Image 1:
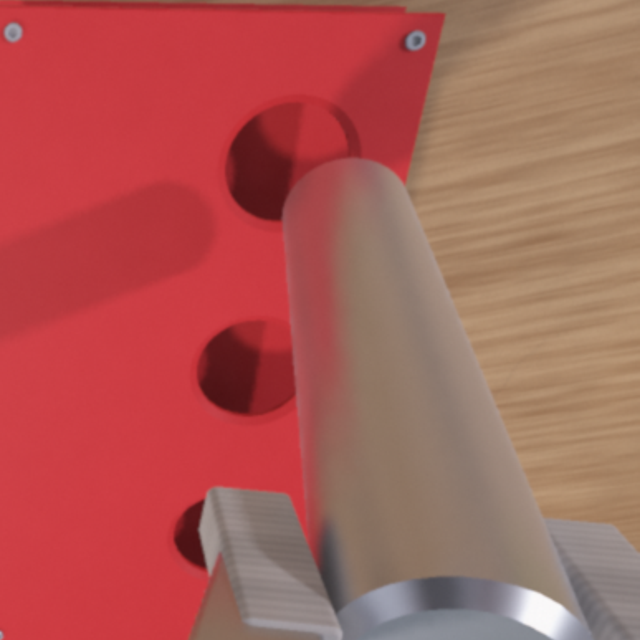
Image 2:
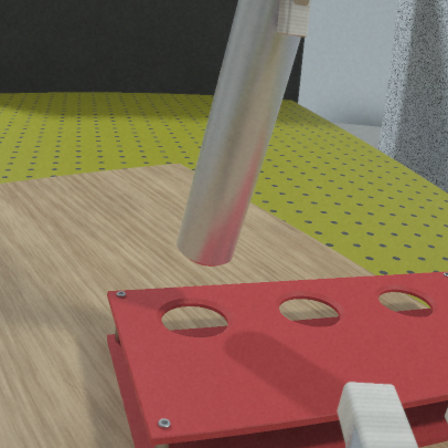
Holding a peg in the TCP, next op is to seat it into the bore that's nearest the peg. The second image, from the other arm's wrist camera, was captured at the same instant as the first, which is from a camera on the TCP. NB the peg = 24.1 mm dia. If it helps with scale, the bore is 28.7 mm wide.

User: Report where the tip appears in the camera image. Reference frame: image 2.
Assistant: (203, 252)
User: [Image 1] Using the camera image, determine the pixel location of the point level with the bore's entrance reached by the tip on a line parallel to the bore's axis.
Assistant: (309, 178)
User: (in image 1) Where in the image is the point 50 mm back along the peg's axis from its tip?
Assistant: (372, 332)
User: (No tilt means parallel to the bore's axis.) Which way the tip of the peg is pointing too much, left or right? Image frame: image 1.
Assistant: It points too much to the right.
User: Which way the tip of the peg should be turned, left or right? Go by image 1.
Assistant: It should be turned to the left.
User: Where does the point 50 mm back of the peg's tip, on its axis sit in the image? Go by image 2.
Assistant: (235, 141)
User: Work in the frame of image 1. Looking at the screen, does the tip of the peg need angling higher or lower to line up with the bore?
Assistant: Lower
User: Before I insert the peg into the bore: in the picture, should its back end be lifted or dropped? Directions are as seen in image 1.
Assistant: Lifted
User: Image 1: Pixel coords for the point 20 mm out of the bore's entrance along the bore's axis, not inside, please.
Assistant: (310, 187)
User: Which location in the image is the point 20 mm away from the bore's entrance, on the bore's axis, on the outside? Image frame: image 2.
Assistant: (199, 274)
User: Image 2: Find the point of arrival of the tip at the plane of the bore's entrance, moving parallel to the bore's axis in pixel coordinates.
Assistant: (198, 310)
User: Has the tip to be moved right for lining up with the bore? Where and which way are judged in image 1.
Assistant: No
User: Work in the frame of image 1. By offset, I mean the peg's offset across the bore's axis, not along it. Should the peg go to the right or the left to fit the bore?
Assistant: It should go to the left.
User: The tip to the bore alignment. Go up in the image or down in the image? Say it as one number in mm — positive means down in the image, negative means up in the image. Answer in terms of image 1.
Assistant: -2.9
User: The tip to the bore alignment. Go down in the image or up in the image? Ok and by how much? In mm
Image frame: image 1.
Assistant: Up, 2.9 mm
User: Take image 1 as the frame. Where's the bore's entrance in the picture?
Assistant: (288, 165)
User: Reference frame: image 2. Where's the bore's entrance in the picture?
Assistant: (195, 316)
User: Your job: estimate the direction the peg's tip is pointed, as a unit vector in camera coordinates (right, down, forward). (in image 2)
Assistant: [-0.19, 0.79, 0.58]
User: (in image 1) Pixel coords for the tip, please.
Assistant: (343, 211)
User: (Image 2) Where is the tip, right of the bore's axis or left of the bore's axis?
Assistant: Right
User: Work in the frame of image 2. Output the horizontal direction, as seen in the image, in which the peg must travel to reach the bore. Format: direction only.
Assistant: left
